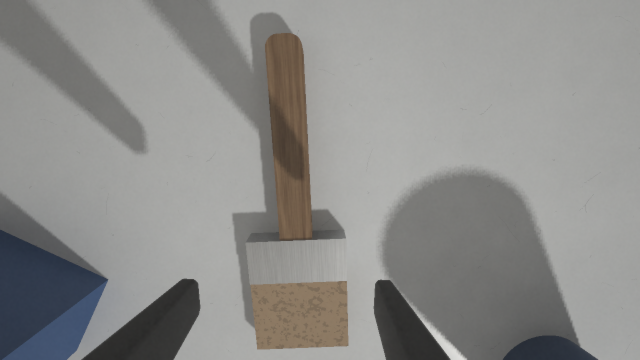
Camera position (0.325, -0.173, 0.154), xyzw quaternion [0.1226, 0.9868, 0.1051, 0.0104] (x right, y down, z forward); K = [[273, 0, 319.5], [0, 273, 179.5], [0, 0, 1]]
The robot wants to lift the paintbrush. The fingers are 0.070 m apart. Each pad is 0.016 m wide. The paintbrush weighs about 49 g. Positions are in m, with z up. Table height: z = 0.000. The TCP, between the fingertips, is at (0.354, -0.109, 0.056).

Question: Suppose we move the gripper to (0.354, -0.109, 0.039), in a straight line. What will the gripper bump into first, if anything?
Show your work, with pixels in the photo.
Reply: Path of the gripper's tip: (287, 296) to (291, 272)
Height above the table: 0.056 m to 0.039 m
Nothing is in the way.
Answer: Nothing
